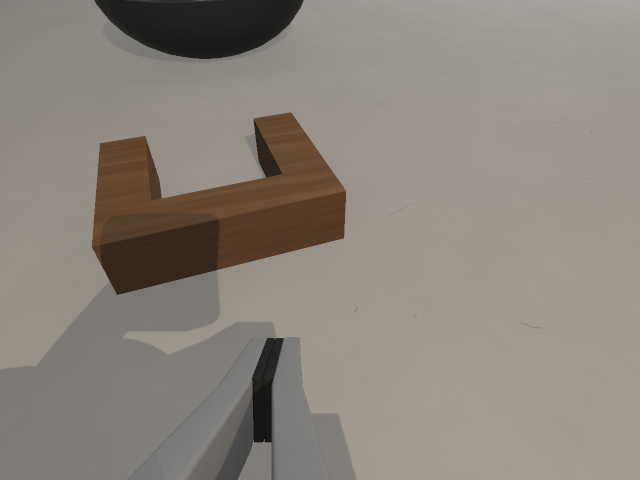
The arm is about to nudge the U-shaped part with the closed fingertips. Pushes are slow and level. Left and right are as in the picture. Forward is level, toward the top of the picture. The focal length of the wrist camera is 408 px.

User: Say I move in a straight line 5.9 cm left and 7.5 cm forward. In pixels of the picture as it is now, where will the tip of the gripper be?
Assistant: [149, 201]

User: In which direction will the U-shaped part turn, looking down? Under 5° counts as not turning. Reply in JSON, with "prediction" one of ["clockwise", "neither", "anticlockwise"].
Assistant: {"prediction": "clockwise"}

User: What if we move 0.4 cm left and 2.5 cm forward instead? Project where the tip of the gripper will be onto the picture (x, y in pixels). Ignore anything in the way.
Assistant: [268, 293]

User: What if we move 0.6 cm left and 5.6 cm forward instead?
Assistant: [271, 231]

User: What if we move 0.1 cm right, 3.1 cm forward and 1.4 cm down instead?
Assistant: [287, 308]

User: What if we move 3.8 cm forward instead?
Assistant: [284, 265]

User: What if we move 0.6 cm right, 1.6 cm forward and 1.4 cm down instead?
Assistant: [301, 341]
